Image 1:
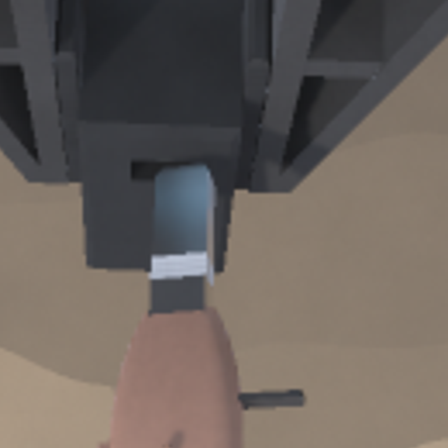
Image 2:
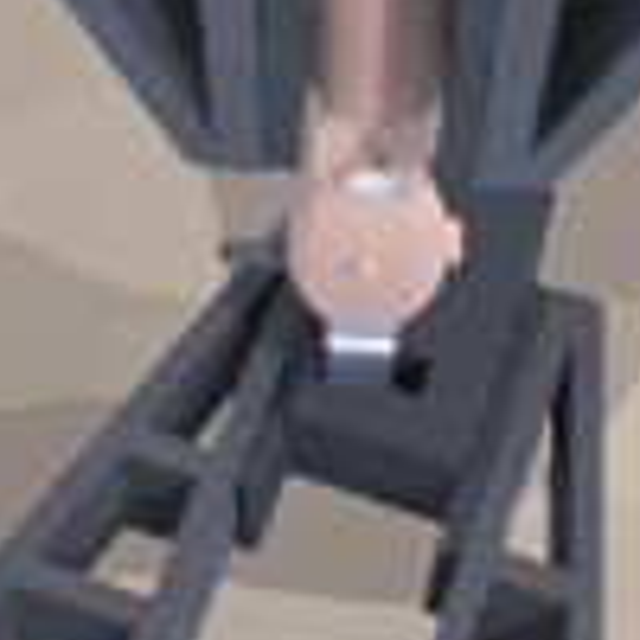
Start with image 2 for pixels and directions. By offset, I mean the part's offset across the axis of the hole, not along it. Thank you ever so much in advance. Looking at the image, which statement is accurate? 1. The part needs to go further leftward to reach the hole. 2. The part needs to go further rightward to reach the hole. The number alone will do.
2

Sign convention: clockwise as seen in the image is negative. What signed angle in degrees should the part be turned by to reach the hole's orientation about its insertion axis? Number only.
-15

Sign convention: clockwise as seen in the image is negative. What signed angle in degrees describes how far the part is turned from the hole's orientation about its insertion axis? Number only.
15

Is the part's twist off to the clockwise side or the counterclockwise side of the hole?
counterclockwise

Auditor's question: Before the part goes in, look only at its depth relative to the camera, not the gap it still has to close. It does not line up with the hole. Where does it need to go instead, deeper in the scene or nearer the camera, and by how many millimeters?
Deeper in the scene, 1.2 mm

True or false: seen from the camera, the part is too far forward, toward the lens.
True
